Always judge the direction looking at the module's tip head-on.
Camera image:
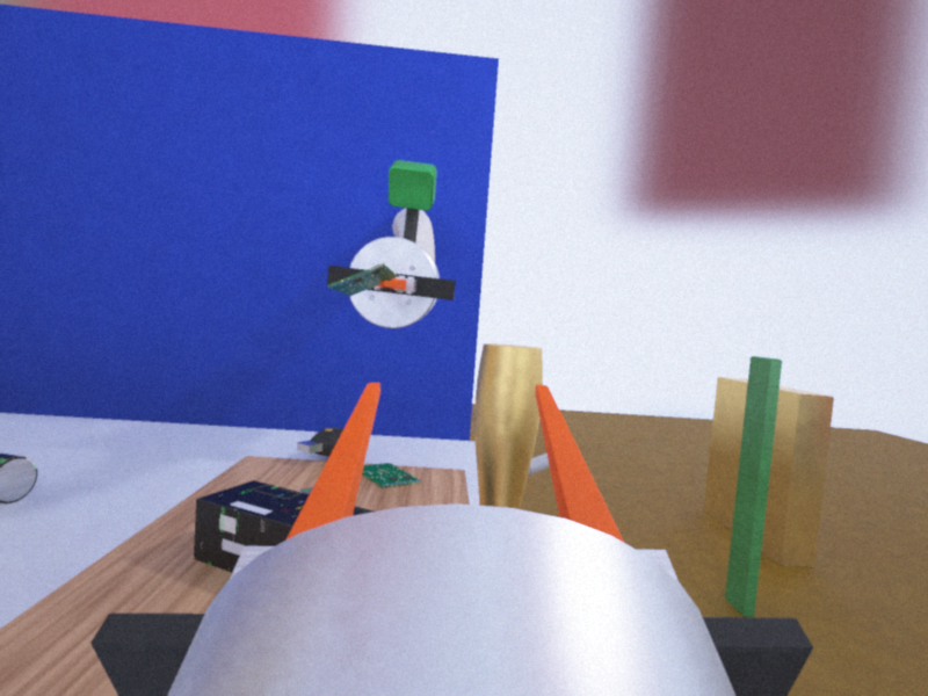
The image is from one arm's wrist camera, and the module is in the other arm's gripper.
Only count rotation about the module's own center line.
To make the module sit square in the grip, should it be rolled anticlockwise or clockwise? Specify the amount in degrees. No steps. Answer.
Clockwise, 29 degrees
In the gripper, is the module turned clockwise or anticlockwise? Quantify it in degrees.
Anticlockwise, 29 degrees
